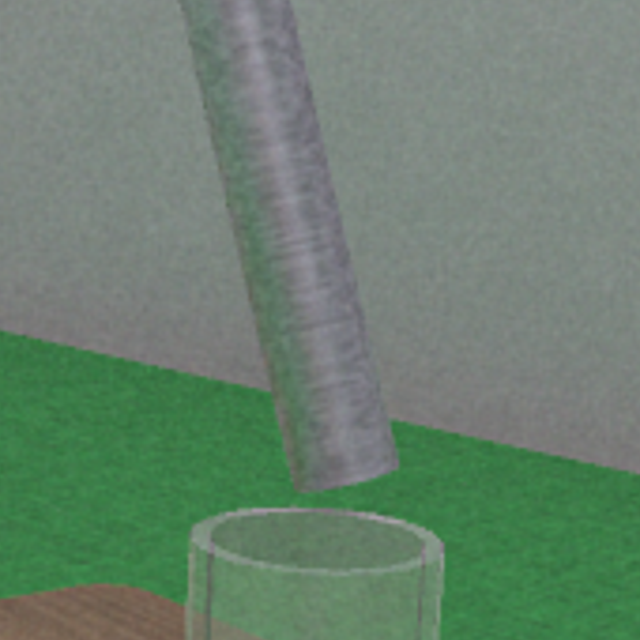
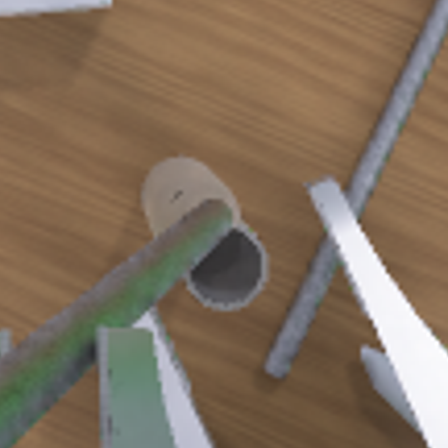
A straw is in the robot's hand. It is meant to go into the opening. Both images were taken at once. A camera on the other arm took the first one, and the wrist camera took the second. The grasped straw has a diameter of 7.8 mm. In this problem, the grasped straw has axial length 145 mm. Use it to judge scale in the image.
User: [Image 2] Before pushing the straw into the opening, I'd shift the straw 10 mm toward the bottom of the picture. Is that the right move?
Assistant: Not yet. Tilt the straw's tail end 17° to the right and 2° toward the top of the picture, pivoting on its leading end. Then make that move, and slide it straight in.

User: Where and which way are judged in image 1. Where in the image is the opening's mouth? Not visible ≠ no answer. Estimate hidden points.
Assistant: [317, 539]

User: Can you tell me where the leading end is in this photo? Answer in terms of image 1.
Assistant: [347, 477]

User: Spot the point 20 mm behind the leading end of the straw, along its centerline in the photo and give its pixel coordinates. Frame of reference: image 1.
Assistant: [282, 206]

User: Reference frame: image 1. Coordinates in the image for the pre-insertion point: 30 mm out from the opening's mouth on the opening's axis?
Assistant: [344, 93]

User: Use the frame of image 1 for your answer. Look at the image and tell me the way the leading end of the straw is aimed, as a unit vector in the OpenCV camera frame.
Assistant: [0.23, 0.97, 0.08]

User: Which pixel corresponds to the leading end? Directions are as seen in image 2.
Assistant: [213, 218]

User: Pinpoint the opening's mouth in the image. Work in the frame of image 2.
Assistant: [225, 265]

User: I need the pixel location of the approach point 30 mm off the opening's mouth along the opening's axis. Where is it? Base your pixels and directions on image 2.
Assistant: [245, 297]

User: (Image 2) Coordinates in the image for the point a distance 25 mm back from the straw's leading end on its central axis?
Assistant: [186, 242]

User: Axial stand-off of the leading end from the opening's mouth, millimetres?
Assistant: 2 mm

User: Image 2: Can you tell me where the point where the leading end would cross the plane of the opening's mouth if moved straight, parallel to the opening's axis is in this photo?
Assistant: [212, 216]

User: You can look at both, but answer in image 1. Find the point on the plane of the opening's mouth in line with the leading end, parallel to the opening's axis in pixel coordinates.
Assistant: [345, 506]
